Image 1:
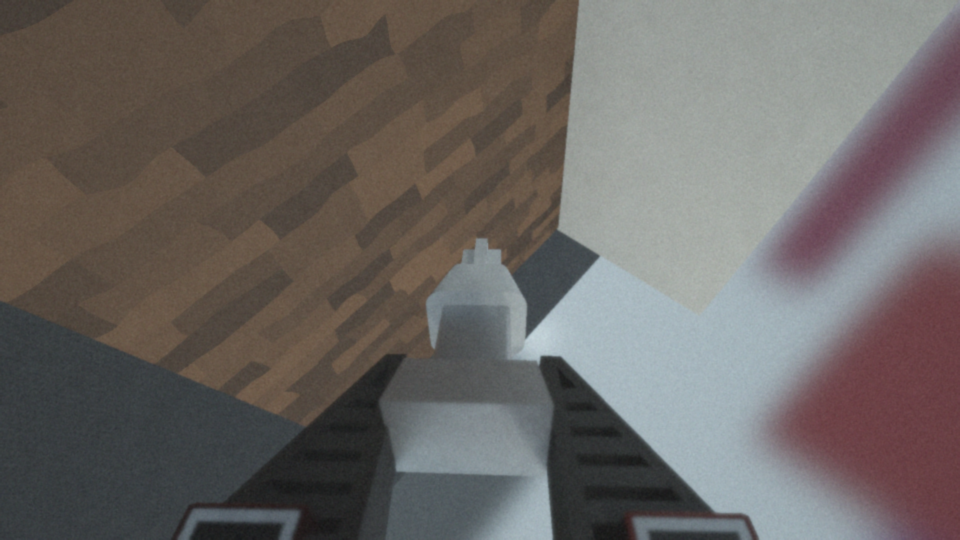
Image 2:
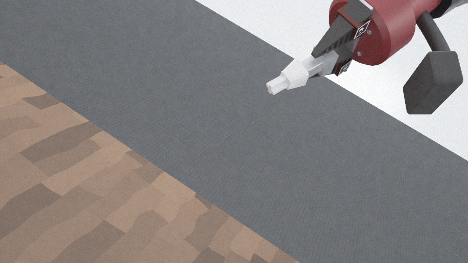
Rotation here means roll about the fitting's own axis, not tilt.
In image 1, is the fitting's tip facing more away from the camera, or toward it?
Away
